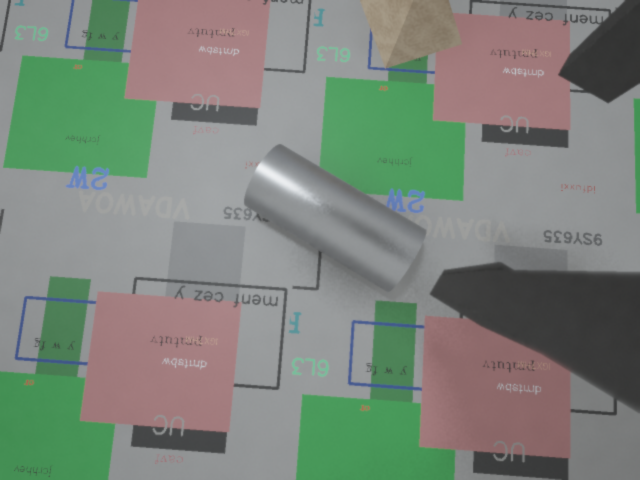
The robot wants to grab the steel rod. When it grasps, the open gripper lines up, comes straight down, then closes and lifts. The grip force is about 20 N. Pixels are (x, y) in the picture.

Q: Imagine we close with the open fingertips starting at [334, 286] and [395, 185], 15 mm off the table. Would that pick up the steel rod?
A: Yes.
